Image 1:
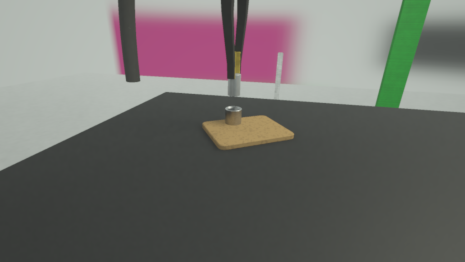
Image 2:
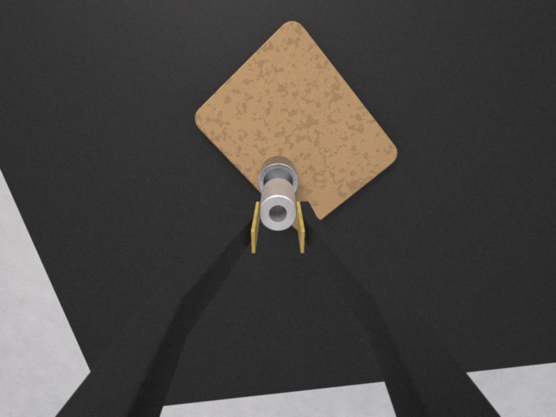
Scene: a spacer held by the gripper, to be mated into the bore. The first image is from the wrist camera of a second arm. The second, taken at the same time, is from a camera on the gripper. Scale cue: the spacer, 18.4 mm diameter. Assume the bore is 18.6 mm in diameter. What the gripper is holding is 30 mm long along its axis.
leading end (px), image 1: (233, 94)
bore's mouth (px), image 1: (233, 108)
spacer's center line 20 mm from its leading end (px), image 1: (234, 81)
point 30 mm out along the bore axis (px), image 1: (234, 88)
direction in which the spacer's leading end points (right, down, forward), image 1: [-0.02, 0.93, 0.36]
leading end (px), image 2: (278, 193)
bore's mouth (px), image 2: (278, 183)
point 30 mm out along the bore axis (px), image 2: (278, 199)
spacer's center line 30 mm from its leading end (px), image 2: (277, 213)
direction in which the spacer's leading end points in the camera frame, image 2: [0.00, -0.35, 0.94]
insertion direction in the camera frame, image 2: [0.00, -0.35, 0.94]
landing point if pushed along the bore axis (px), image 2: (278, 183)
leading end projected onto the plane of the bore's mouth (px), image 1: (233, 108)
